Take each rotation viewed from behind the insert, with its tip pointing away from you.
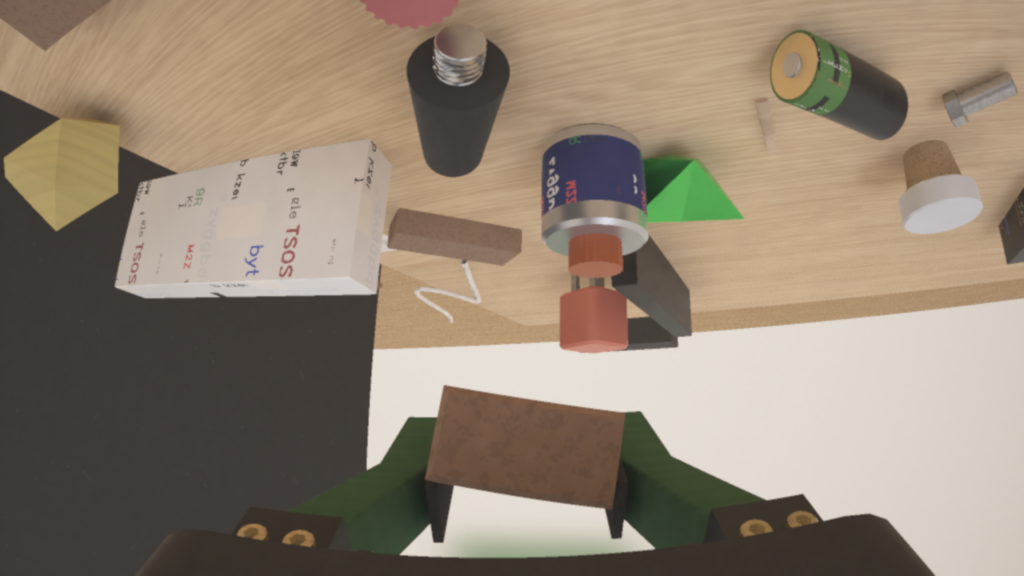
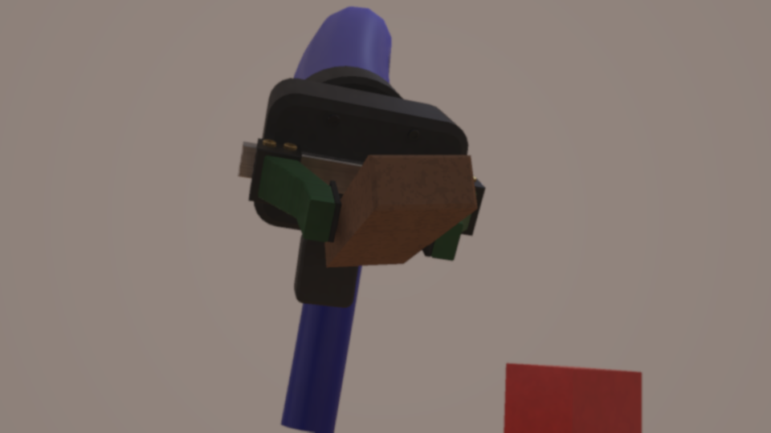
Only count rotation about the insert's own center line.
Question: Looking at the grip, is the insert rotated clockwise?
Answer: Yes
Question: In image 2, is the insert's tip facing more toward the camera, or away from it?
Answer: Toward
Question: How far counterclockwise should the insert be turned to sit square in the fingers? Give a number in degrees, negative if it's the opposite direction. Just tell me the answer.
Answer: 11
